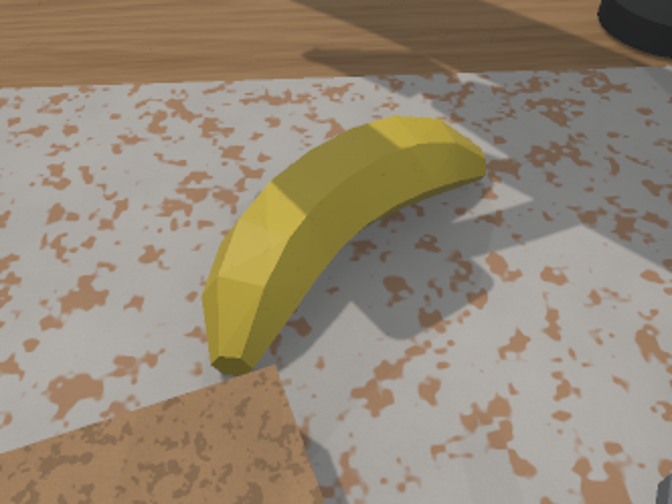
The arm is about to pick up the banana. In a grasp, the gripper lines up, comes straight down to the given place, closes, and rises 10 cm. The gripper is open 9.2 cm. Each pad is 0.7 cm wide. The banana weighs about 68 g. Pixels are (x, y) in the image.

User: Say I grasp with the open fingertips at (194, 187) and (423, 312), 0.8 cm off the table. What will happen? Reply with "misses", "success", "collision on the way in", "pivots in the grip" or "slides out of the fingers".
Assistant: success
